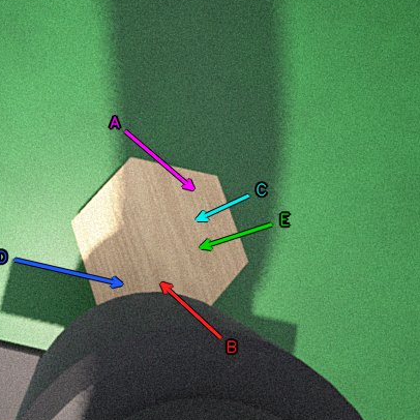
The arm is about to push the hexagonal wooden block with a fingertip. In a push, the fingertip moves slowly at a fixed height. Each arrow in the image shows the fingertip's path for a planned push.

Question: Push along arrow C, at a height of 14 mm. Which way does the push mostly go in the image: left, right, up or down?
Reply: left

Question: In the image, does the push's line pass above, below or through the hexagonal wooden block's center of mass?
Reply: Through it

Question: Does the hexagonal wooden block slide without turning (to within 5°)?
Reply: Yes.
